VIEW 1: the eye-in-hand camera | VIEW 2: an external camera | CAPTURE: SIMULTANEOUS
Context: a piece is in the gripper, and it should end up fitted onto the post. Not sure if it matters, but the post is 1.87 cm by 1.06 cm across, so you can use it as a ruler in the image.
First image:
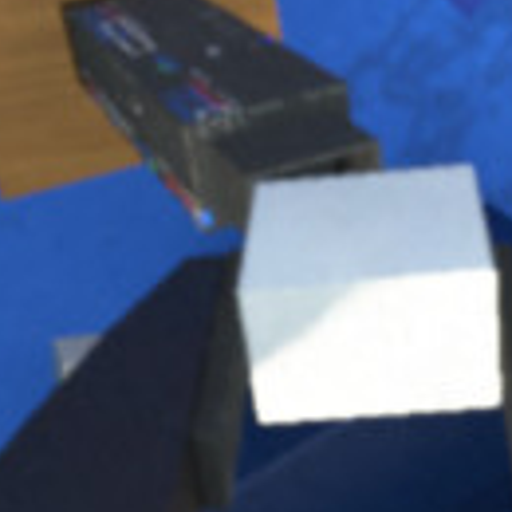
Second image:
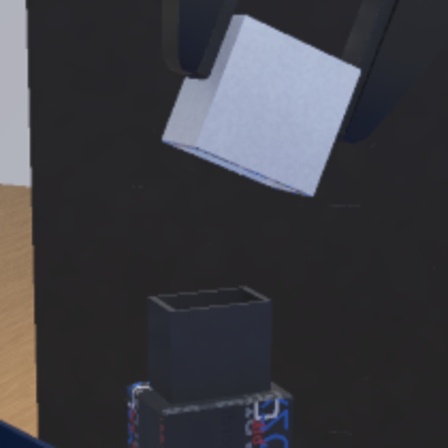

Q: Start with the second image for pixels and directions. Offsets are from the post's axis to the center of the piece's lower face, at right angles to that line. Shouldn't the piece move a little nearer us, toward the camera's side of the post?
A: No

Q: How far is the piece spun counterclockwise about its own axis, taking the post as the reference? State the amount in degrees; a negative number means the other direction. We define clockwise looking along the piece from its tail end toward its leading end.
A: -1

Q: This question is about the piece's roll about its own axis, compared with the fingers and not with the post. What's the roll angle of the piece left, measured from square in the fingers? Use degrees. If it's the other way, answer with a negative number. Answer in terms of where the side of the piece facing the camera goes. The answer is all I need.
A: -4

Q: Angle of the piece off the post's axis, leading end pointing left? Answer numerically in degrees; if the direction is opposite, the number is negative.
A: 21

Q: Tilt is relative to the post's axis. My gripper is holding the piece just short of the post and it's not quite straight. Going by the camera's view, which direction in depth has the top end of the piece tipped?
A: Away from the camera

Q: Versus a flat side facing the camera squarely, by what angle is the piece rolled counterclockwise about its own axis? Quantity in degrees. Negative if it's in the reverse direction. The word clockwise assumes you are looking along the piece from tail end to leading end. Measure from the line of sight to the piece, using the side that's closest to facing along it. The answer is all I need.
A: 25

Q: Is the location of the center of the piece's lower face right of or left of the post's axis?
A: Right

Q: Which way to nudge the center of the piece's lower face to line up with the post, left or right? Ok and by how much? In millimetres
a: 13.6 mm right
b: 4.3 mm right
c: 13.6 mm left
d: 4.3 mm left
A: d

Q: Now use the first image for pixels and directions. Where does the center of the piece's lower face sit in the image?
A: (369, 234)

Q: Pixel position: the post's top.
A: (319, 196)

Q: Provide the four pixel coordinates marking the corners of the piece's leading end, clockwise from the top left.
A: (257, 182), (471, 163), (476, 282), (275, 299)

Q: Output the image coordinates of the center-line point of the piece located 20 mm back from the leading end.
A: (371, 335)

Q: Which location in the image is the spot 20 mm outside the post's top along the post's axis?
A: (384, 252)

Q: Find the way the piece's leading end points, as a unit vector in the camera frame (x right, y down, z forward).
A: [0.03, -0.53, 0.85]

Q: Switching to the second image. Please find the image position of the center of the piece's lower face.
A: (236, 169)

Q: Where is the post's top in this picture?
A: (209, 298)

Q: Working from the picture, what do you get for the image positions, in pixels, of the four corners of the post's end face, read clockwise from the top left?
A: (148, 296), (246, 286), (272, 300), (171, 311)

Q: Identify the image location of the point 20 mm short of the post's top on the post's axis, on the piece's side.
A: (210, 184)

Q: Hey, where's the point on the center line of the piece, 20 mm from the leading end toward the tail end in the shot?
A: (279, 56)

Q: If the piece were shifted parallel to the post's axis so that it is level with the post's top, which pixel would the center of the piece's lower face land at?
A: (235, 303)

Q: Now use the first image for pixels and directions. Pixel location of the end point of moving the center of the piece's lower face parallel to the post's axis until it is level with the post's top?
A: (294, 170)

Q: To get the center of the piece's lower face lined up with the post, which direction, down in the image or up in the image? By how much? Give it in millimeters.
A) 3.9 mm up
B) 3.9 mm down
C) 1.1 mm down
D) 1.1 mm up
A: B

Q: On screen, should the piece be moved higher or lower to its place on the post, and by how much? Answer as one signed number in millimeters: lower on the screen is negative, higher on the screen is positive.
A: -3.9 mm

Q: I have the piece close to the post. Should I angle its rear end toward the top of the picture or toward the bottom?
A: Top

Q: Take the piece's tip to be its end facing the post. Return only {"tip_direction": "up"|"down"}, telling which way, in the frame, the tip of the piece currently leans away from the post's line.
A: {"tip_direction": "up"}
